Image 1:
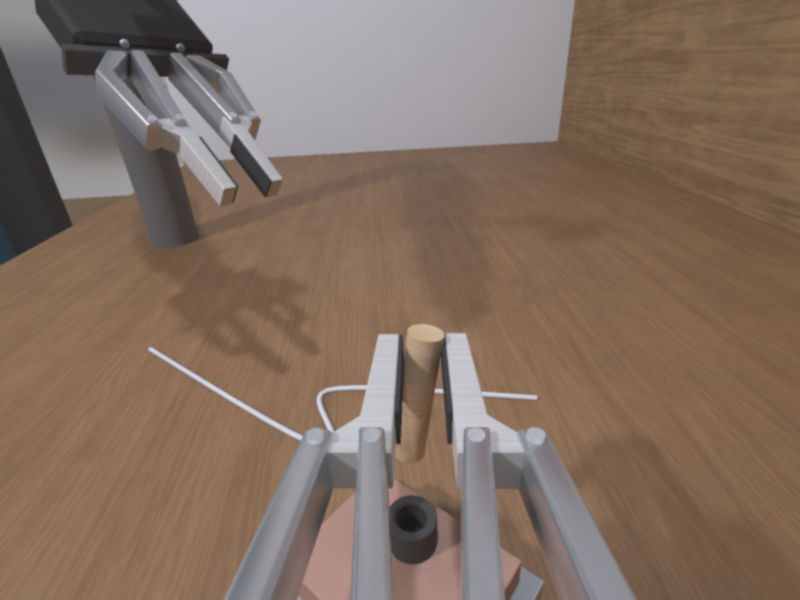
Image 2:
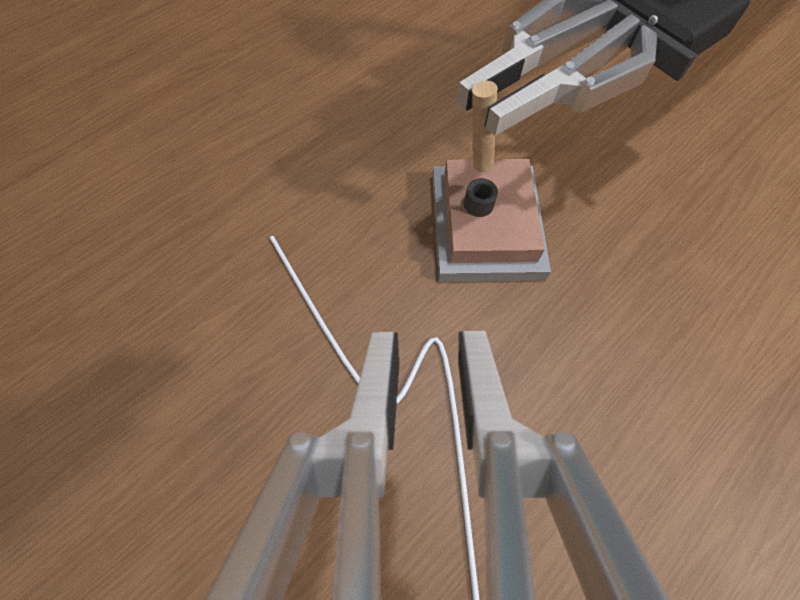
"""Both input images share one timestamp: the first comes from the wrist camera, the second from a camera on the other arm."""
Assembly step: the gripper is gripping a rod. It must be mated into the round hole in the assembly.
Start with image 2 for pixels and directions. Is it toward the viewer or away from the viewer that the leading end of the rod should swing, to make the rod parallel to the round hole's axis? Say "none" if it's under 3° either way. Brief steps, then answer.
Leading end at (483, 164)
50 mm back along its center line: (484, 96)
If it were straight, that would be at (498, 100)
The difference has a component of 1.8 px away from the viewer
At about 1.35 px/mm, that's 1.8 / 1.35 = 1.3 mm
Its upper end leans asin(1.3 / 50) = 1° that way, so its leading end points toward the viewer
=> none

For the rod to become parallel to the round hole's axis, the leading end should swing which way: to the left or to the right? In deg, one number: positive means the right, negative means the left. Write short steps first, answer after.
Leading end at (483, 164)
50 mm back along its center line: (484, 96)
If it were straight, that would be at (498, 100)
The difference has a component of 14.7 px to the left
At about 1.88 px/mm, that's 14.7 / 1.88 = 7.8 mm
Its upper end leans asin(7.8 / 50) = 9° that way, so its leading end points to the right
=> -9

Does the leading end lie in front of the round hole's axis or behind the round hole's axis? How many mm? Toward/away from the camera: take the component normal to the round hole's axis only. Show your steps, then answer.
Image 2: leading end at (483, 164), round hole at (482, 190)
Image 1: leading end at (408, 451), round hole at (411, 516)
Let g be the gap along the axis, d the offset away from image 2's camera, and s the offset to the right in image 2
s ≈ -3.5 mm
In image 2 it looks 15.6 mm out along the axis: 0.63 g + 0.78 d + 0.01 s = 15.6
In image 1 it looks 23.8 mm out along the axis: 0.59 g - 0.67 d - 0.45 s = 23.8
Solving: g = 31.5 mm, d = -5.4 mm
=> in front, 5.4 mm
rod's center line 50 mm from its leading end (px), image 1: (424, 344)
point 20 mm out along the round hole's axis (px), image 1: (410, 484)
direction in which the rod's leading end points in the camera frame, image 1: [-0.10, 0.91, 0.41]
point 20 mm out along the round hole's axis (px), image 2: (487, 171)
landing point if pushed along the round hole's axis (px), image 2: (475, 195)
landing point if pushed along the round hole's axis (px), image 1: (410, 503)
